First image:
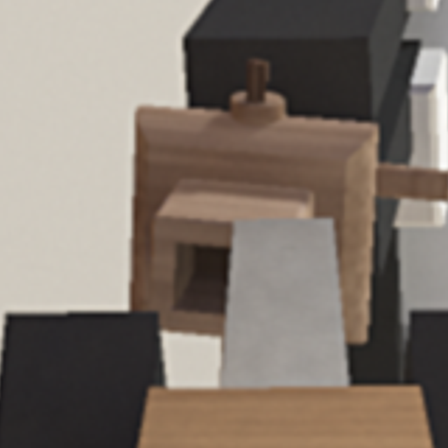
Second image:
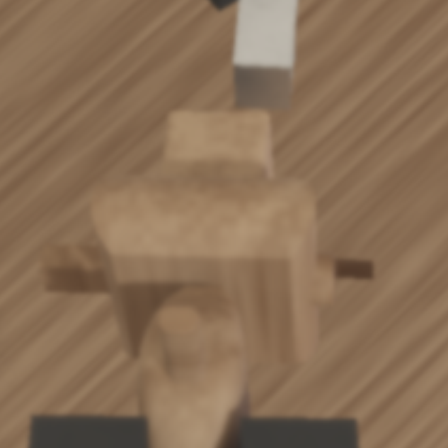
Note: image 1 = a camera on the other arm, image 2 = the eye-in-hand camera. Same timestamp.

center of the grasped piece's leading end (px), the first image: (221, 280)
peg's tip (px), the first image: (283, 253)
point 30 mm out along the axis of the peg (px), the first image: (283, 157)
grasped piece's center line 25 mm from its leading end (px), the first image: (266, 193)
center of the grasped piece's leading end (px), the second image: (222, 149)
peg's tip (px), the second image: (262, 87)
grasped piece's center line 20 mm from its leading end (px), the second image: (207, 307)
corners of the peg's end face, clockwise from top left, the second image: (233, 64), (291, 67), (290, 110), (234, 107)
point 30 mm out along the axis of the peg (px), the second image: (240, 354)
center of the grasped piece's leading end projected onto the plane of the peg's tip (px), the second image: (226, 113)
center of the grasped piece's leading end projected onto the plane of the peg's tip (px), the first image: (219, 299)
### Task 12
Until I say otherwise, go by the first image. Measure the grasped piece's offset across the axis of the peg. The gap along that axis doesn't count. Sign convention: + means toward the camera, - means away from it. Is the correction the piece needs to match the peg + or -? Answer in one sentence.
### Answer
The correction is +.
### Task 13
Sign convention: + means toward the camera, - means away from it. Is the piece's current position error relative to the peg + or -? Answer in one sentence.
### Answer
The error is -.
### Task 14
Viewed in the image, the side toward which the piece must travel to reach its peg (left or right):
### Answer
Right
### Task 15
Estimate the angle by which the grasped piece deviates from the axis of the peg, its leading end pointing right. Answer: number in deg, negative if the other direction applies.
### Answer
-9
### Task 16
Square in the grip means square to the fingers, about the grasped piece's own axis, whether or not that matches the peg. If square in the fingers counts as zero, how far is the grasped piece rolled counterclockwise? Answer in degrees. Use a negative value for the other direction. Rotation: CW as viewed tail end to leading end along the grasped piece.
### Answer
5
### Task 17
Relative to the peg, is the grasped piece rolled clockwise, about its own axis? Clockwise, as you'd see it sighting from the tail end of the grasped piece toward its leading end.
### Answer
no
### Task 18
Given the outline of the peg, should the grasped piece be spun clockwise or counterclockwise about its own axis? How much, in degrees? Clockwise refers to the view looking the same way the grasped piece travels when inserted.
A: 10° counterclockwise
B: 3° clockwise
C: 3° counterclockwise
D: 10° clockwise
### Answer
B
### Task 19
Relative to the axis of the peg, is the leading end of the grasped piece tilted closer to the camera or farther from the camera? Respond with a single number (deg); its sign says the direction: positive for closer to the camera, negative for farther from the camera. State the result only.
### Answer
-1
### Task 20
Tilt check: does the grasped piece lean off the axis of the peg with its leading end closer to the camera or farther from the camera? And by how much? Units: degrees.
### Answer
1° farther
